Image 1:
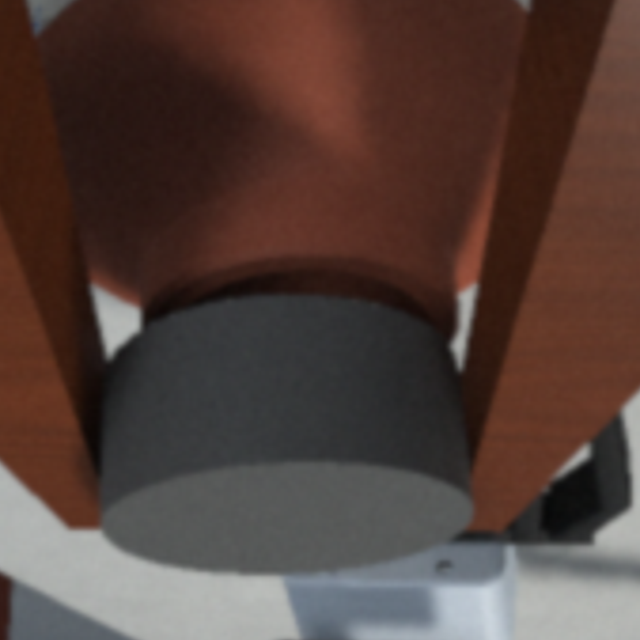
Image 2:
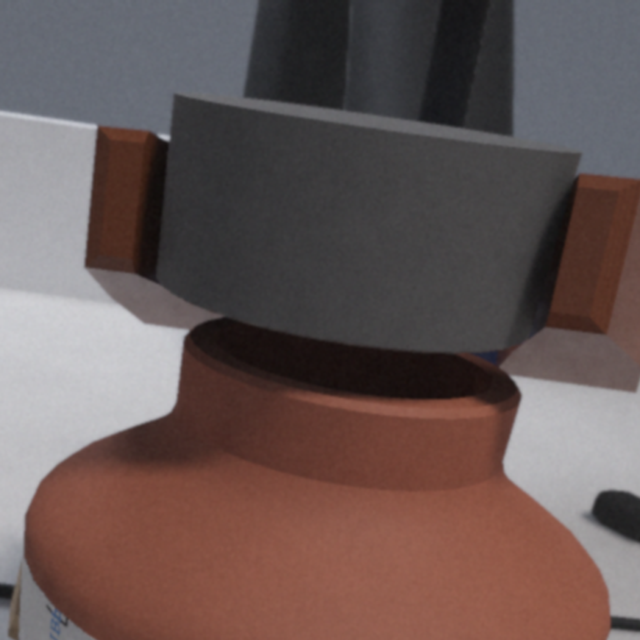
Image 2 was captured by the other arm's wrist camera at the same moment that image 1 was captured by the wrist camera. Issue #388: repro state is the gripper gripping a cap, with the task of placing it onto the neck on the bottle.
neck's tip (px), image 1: (301, 341)
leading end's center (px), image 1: (282, 383)
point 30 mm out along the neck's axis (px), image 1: (310, 521)
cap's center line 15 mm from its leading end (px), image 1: (286, 474)
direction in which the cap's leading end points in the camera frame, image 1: [-0.05, -0.94, 0.33]
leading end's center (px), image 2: (341, 299)
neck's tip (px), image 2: (352, 355)
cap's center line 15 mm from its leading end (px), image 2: (362, 188)
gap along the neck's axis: 7.5 mm
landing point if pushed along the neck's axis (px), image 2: (331, 350)
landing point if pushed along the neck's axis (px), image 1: (280, 340)
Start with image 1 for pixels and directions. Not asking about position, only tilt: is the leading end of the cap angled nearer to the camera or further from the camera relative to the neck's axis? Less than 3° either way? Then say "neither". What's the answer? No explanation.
neither
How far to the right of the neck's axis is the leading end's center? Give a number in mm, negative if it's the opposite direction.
-3.2
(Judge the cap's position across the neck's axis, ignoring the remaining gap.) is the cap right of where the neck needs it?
no
